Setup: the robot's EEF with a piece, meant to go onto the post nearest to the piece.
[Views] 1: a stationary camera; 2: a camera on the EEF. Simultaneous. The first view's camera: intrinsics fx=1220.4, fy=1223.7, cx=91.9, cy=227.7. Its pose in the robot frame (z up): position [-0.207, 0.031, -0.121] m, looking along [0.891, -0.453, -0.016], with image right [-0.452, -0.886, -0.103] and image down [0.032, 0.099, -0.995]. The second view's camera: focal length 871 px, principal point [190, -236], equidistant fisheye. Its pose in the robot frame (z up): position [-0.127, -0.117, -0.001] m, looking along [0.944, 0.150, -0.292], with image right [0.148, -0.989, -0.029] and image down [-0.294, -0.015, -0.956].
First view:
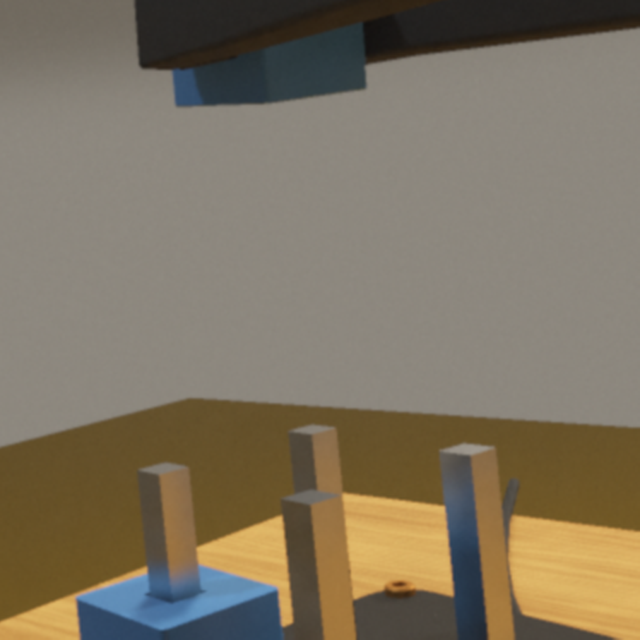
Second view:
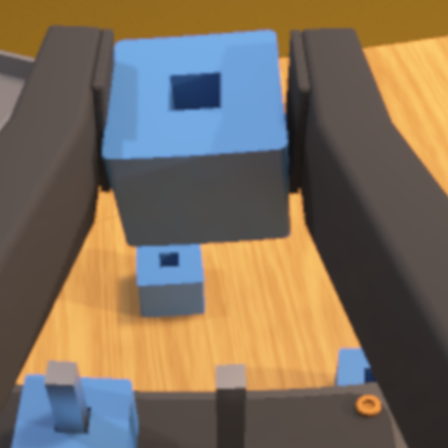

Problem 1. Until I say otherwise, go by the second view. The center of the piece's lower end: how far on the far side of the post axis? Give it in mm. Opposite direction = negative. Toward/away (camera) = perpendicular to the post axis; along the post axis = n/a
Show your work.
The second view: bottom at [207, 183], post at [230, 376]
The first view: bottom at [269, 98], post at [312, 429]
Let g be the gap along the axis, d the offset away from the second view's camera, and s the offset to the right in the second view
s ≈ -3.7 mm
In the second view it looks 32.2 mm out along the axis: 0.54 g + 0.84 d + 0.01 s = 32.2
In the first view it looks 60.1 mm out along the axis: 0.98 g + 0.14 d + 0.13 s = 60.1
Solving: g = 62.0 mm, d = -1.5 mm
Answer: -1.5

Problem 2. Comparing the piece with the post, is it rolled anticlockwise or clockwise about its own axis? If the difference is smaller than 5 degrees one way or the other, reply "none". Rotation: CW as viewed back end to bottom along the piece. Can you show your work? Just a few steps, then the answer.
Across its bottom, its midline runs from [130, 187] to [286, 177]
Matched to the post, that would run from [130, 187] to [286, 177]
So it's rolled about 0°
Answer: none

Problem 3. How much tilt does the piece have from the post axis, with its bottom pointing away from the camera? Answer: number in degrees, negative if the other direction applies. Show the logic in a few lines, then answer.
If it were straight, the piece would be seen about 45° from end-on
It's seen about 40° from end-on
Its back end leans 45 - 40 = 5° nearer to the camera, so its bottom points further from the camera
Answer: 5

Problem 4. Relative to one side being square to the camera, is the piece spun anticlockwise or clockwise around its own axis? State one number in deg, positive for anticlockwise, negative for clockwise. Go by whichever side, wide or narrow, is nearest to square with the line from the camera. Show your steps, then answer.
Across its bottom, its midline runs from [130, 187] to [286, 177]
Square to the camera, that would run from [130, 193] to [285, 171]
So it's rolled about 6° clockwise
Answer: -6

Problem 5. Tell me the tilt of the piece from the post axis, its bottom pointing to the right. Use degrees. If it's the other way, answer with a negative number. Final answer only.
4

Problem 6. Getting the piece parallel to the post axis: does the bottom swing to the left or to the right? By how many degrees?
left, 4 degrees

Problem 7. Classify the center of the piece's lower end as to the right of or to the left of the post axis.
left

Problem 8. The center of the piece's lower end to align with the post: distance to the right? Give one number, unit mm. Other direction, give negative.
3.7

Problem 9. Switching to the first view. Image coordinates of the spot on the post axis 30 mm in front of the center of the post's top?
[296, 269]

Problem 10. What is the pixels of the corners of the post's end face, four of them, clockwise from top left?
[288, 431], [312, 424], [336, 427], [311, 434]

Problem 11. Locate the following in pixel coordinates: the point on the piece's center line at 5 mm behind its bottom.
[267, 71]

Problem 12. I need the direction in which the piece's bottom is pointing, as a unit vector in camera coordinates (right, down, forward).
[0.10, 0.98, 0.14]

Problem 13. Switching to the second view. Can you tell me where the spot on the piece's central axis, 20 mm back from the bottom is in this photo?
[195, 100]

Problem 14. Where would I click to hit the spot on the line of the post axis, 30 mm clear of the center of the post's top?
[230, 293]

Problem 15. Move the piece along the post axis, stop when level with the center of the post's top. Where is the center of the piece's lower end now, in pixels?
[213, 381]

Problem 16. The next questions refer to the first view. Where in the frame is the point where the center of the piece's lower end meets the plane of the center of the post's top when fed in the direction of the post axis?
[303, 433]
